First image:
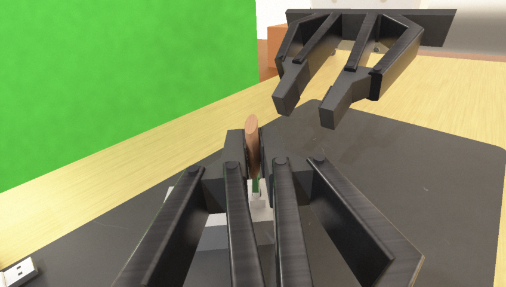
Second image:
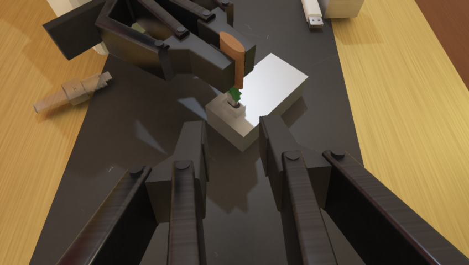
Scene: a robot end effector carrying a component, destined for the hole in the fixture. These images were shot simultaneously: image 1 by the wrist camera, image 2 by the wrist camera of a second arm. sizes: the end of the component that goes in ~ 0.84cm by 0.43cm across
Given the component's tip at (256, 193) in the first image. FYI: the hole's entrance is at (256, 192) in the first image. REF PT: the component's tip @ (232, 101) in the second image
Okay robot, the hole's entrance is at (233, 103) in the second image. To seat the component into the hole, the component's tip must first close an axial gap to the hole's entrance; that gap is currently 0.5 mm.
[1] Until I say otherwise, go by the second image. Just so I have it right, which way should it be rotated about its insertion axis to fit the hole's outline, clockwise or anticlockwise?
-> Anticlockwise
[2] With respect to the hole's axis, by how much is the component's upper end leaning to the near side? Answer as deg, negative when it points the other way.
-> -2
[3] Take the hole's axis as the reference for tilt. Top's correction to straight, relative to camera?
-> 2° toward the camera.
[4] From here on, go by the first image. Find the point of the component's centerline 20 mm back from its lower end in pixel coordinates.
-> (254, 167)
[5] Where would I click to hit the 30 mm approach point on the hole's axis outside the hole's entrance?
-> (254, 151)
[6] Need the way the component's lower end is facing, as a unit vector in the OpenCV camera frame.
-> [0.07, 0.83, 0.55]
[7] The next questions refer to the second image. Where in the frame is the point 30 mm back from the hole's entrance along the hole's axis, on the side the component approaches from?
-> (234, 71)
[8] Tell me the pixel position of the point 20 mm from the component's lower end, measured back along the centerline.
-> (232, 80)
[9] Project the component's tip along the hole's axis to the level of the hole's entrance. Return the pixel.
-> (232, 102)
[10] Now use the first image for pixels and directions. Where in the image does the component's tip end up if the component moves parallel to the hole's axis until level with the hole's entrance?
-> (256, 193)
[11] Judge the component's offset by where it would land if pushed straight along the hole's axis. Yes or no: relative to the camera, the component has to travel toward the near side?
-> No
